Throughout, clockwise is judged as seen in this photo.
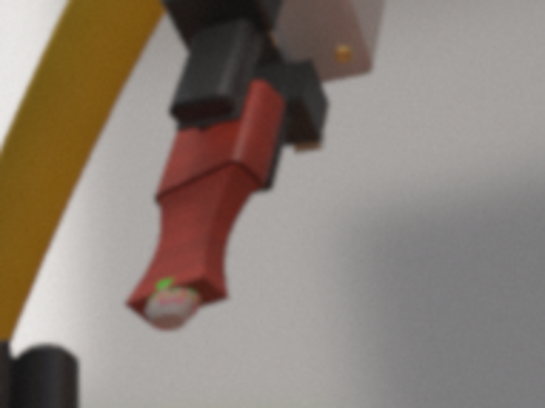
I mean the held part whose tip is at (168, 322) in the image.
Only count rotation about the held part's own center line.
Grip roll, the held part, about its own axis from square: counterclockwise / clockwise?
counterclockwise
